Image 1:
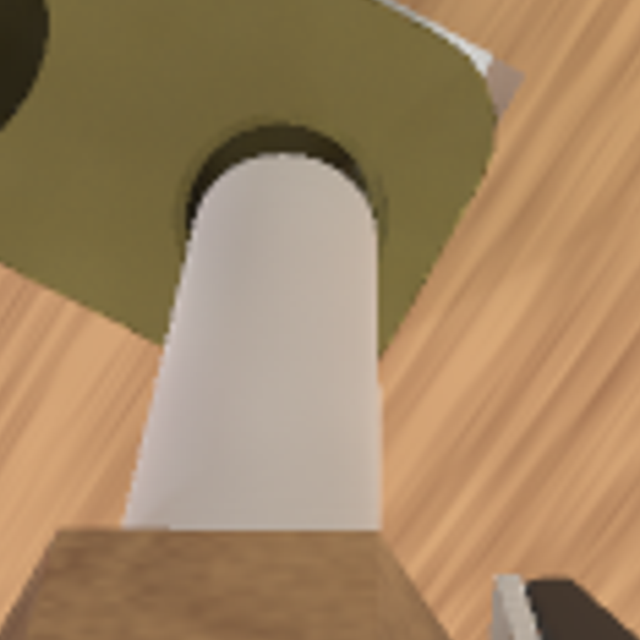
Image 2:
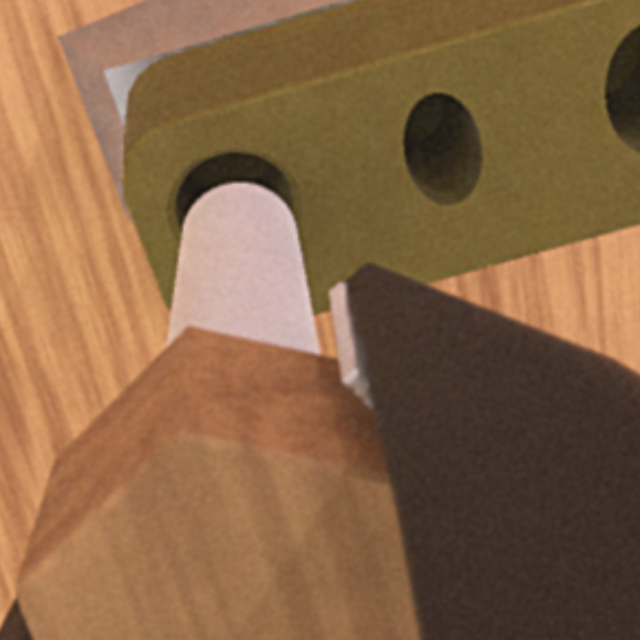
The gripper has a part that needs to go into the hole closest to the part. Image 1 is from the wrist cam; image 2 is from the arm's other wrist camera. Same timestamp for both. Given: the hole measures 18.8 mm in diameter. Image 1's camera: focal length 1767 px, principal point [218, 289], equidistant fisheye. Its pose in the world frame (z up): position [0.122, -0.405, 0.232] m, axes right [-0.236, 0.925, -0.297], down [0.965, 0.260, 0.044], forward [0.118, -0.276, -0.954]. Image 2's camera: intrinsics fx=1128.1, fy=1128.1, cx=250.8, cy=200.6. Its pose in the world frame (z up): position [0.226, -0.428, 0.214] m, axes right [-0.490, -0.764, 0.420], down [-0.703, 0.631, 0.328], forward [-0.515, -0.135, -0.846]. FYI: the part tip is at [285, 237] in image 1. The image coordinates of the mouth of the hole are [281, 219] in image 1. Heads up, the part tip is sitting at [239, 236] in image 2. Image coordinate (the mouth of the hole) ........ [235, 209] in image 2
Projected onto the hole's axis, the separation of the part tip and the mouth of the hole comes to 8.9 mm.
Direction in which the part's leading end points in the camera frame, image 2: [-0.02, -0.27, 0.96]
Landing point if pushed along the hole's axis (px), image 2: [235, 209]
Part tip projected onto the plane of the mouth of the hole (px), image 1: [279, 219]
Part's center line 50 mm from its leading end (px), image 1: [254, 512]
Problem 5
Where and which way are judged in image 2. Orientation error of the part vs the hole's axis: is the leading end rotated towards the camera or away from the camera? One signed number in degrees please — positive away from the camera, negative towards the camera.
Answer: 12
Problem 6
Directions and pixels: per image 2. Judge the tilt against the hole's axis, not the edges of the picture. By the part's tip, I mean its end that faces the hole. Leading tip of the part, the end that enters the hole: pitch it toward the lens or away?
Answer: Toward the lens
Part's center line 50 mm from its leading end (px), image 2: [242, 374]
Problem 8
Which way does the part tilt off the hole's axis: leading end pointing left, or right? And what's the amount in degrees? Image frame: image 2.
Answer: Right, 2°
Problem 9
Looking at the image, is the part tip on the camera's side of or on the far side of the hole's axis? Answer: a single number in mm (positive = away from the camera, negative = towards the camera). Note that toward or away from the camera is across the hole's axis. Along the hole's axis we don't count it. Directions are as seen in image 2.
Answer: -0.1
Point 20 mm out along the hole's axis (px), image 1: [294, 261]
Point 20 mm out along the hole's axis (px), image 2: [244, 275]
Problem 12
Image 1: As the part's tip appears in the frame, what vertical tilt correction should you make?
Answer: Tip tilted down
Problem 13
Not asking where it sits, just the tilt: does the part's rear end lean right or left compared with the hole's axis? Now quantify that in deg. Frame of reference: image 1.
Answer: Left, 6°
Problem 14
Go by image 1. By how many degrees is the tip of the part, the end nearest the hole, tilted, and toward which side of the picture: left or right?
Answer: 6° to the right
